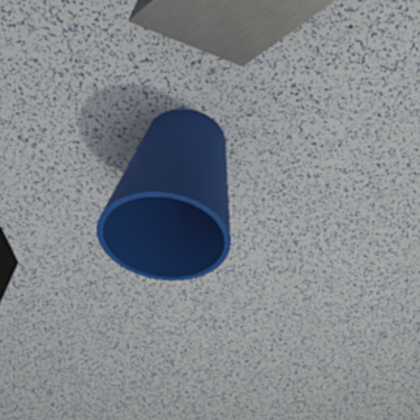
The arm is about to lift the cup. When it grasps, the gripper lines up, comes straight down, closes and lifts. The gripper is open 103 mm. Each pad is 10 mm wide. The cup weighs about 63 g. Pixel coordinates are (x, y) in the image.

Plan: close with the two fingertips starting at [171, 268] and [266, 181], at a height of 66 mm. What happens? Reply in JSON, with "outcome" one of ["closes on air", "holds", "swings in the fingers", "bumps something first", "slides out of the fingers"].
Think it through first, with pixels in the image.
Way in: clear.
The fingers overlap it by 24 mm from their tips.
They meet a corner or a slope.
That's too steep for friction to hold.
Answer: {"outcome": "slides out of the fingers"}
